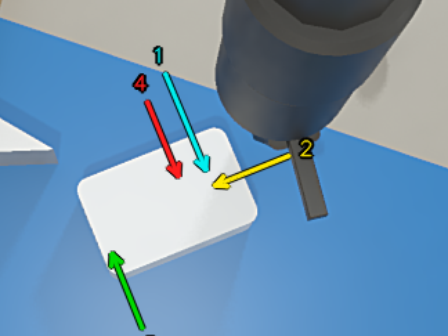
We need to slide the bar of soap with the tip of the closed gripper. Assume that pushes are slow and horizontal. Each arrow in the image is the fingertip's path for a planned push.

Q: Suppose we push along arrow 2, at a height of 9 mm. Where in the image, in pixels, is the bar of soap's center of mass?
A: [166, 205]

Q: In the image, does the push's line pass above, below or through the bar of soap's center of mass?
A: Through it

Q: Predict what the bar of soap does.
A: It slides along with almost no turn.
